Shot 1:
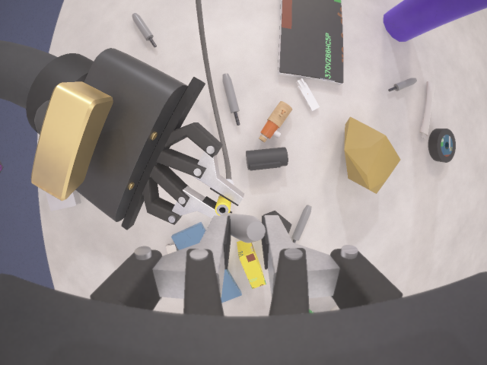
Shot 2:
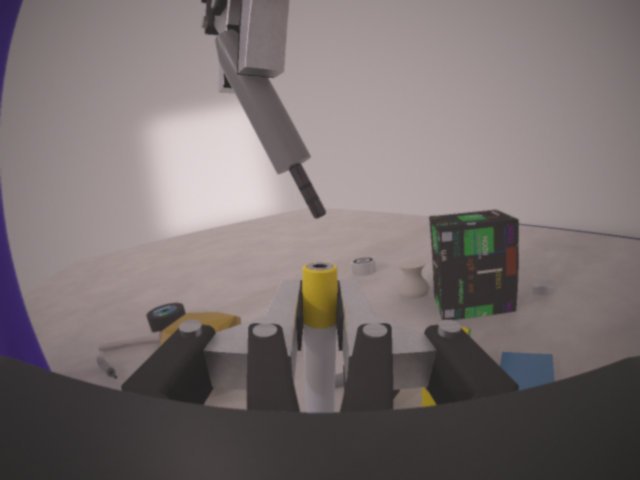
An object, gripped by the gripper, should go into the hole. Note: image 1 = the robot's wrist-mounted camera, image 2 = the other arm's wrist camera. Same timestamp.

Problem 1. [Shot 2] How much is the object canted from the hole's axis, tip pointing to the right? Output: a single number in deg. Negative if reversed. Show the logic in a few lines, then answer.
Tip at x=321, y=216
50 mm back along its center line: x=231, y=49
If it were straight, that would be at x=321, y=21
The difference has a component of 90.3 px to the left
At about 3.91 px/mm, that's 90.3 / 3.91 = 23.1 mm
Its back end leans asin(23.1 / 50) = 28° that way, so its tip points to the right
Answer: 28
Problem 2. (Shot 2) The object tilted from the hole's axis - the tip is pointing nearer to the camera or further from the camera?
nearer
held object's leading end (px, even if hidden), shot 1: x=222, y=220
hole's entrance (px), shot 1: x=222, y=210
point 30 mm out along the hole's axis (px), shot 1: x=216, y=236
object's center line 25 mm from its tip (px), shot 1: x=233, y=224
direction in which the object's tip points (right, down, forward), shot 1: [-0.27, 0.10, 0.96]
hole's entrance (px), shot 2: x=320, y=266
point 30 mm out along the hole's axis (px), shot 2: x=320, y=141
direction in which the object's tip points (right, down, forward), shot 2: [0.46, 0.88, 0.14]
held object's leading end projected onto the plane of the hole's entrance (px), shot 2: x=321, y=264
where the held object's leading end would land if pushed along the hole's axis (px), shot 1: x=224, y=211
